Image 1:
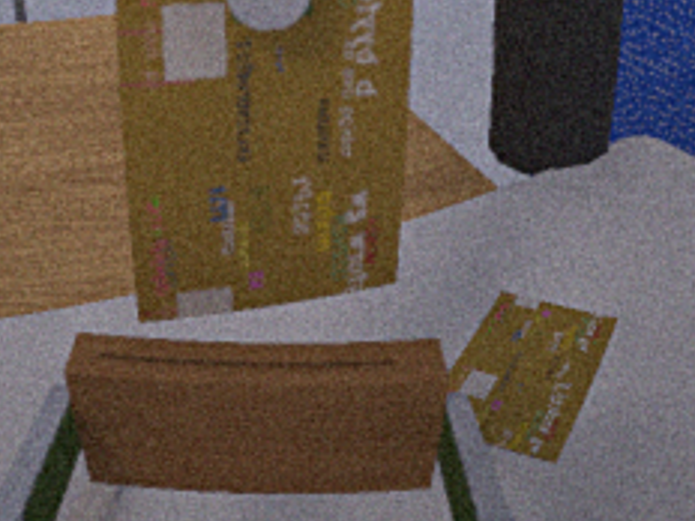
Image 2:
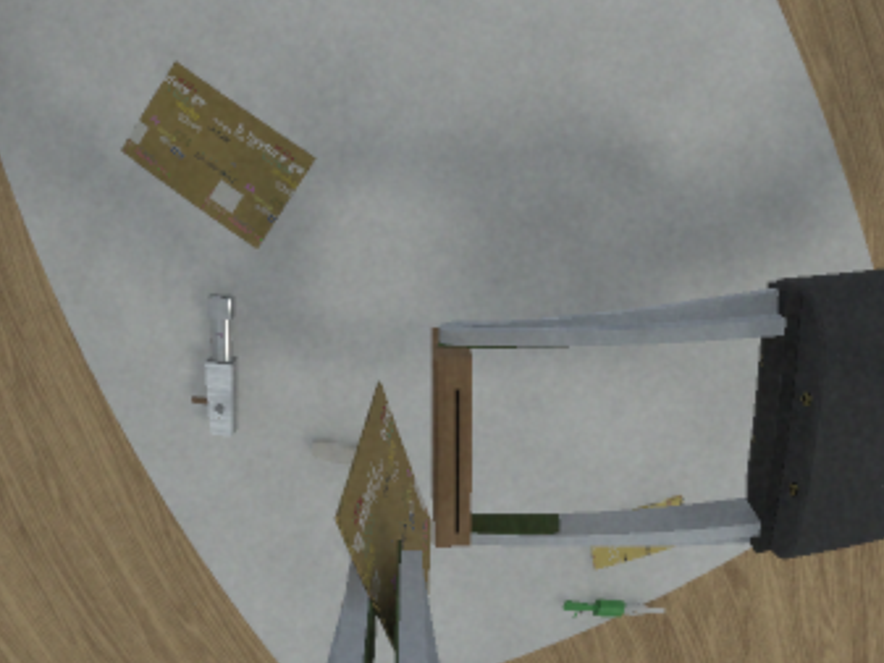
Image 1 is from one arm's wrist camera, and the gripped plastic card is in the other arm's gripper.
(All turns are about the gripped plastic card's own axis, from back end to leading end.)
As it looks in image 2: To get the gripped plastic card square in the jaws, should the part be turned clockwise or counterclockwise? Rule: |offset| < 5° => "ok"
Clockwise
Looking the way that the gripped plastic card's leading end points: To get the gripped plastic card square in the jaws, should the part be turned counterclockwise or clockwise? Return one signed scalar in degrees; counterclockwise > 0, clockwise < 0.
-17
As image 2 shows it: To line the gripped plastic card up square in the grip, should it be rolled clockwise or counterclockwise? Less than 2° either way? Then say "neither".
Clockwise
